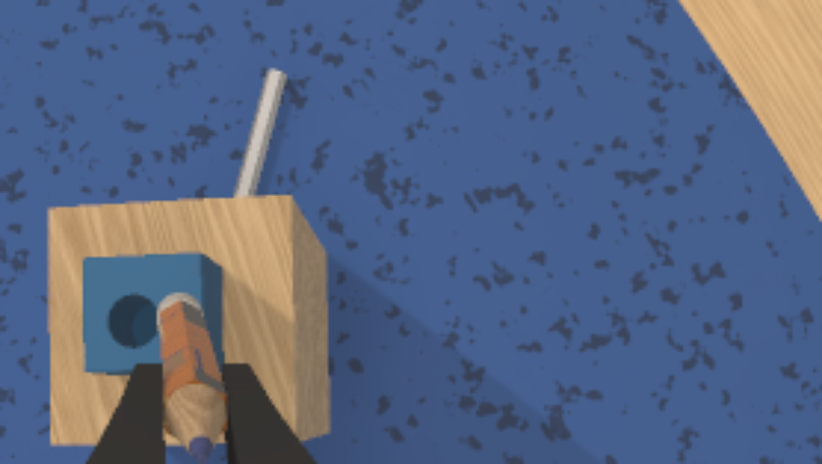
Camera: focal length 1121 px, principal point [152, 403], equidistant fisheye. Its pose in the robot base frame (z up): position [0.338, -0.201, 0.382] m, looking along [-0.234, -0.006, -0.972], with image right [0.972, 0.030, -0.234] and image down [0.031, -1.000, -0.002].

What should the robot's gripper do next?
Tilt the held pencil's back end 13.1° to the left and 13.2° toward the top of the picture, pivoting on its leading end. Move the held pencil 15.2 mm to the left. Then guide it straight in.

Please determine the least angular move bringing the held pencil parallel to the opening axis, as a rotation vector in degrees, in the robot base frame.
[-13, -14, 0]

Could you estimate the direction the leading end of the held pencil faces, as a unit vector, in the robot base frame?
[-0.23, 0.22, -0.95]

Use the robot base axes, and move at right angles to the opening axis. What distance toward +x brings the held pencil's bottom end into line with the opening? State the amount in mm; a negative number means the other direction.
-15.2
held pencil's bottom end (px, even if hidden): [179, 314]
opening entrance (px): [133, 321]
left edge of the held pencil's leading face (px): [161, 315]
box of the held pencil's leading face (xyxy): [161, 296, 198, 332]
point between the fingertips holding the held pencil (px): [191, 376]
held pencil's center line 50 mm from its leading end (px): [186, 355]
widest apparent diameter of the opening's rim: 54 px
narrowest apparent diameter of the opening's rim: 52 px
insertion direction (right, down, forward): [0.23, 0.00, 0.97]
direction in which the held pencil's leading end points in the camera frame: [0.00, -0.23, 0.97]
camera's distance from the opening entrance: 27.7 cm

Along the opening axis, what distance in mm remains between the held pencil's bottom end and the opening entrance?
Can't tell exactly at this size: probably 0 to 25 mm. A closer look would settle it.
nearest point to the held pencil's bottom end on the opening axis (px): [115, 316]
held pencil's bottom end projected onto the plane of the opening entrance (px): [194, 320]
